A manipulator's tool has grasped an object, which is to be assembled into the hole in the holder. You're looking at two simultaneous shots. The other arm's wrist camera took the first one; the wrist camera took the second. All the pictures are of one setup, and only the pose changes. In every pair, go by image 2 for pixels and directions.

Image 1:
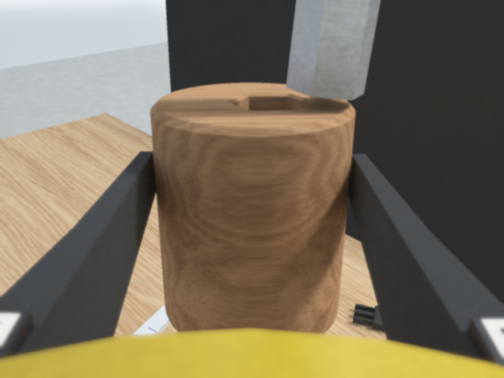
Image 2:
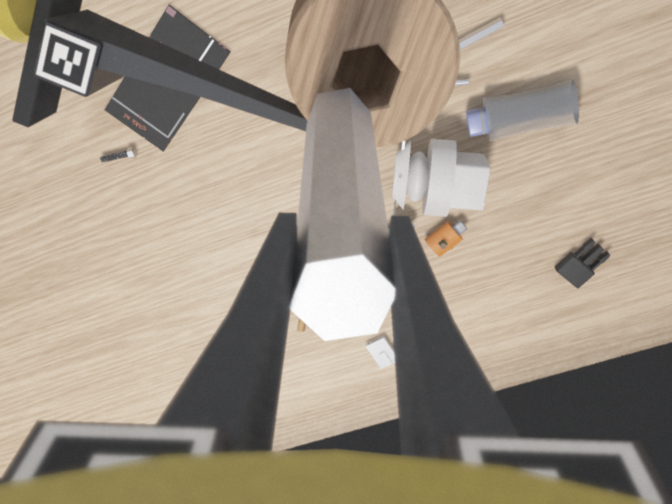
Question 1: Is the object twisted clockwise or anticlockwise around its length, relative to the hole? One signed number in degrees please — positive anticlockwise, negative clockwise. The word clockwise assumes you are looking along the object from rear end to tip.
-1

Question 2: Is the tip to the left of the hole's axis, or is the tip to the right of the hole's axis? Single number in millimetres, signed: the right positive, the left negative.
-8.2
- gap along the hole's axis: 3.5 mm

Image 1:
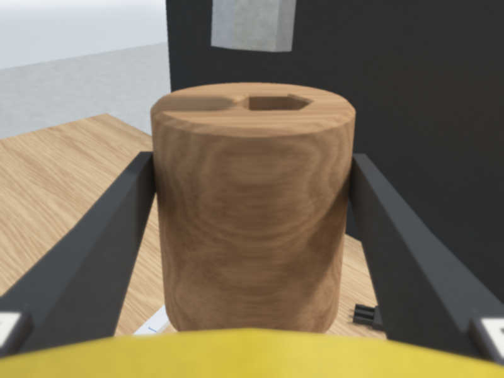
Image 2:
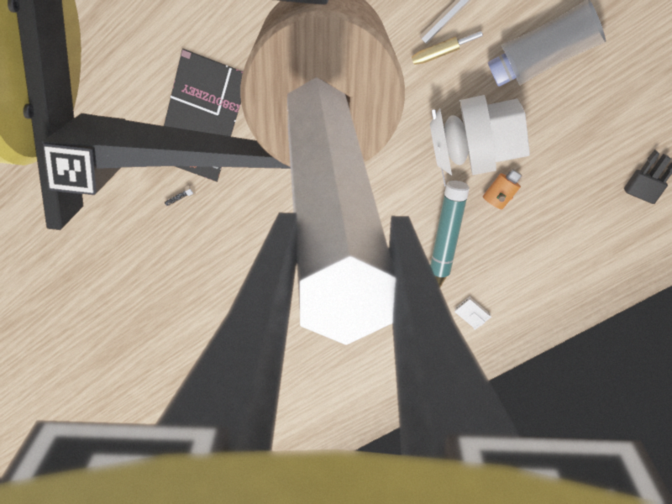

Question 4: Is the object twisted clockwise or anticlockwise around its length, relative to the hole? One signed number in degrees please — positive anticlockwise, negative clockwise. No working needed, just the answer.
0

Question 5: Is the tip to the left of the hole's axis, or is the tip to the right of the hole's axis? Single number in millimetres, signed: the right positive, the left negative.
-1.6
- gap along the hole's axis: 13.2 mm

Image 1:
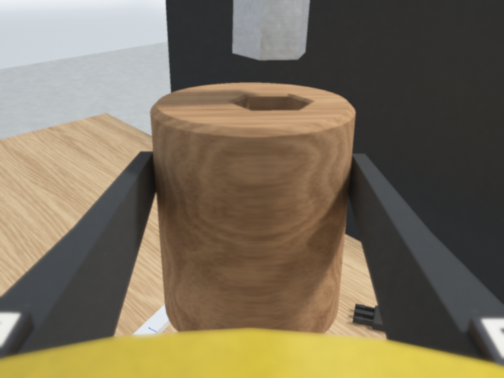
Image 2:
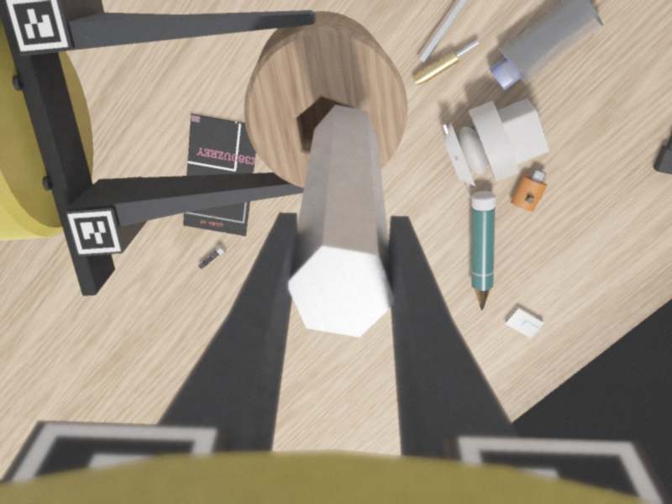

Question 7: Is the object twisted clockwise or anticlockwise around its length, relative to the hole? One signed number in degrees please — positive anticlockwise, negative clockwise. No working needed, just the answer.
10

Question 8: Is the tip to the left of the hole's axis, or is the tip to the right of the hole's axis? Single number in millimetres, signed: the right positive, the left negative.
5.3
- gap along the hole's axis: 11.3 mm

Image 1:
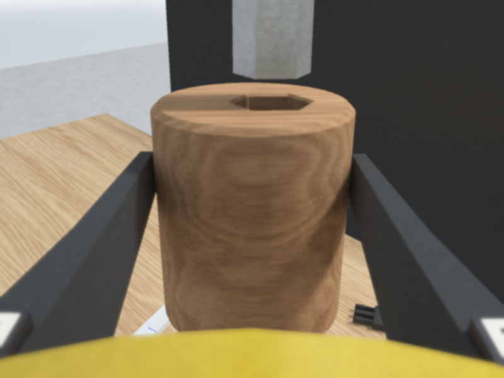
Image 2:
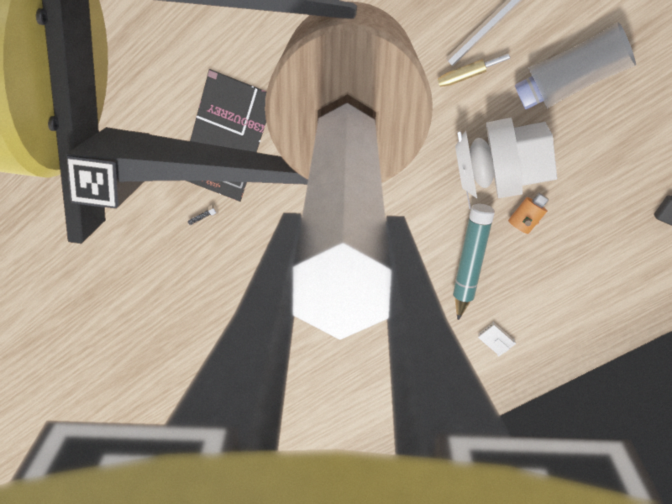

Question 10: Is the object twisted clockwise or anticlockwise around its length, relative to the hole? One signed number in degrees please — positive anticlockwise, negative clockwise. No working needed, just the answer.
0

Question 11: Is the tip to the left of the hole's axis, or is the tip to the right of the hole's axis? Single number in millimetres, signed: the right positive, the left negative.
0.0
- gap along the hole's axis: 7.1 mm

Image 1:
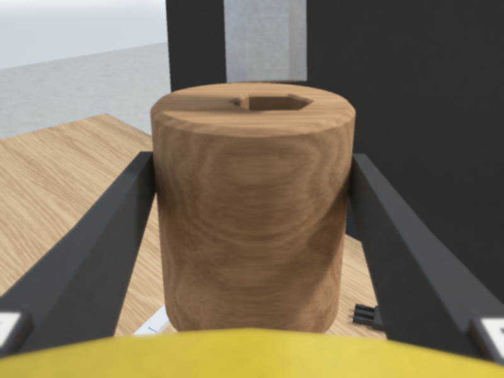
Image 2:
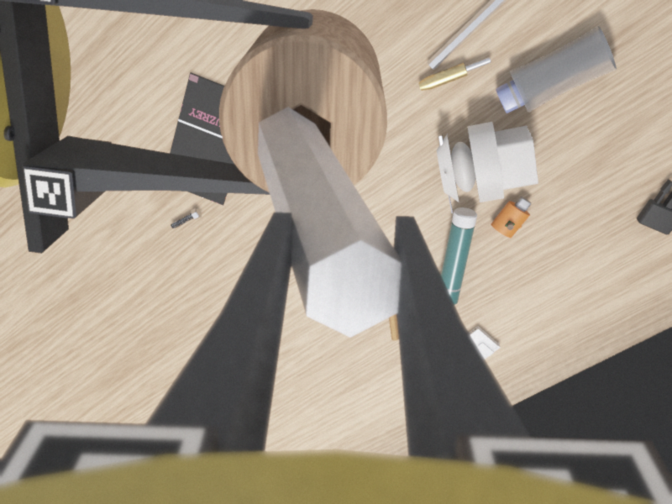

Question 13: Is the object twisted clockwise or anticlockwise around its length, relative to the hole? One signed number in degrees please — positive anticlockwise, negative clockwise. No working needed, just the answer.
-3

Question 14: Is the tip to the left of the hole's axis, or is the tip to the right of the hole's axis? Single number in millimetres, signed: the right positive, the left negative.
-4.3
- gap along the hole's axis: 5.7 mm
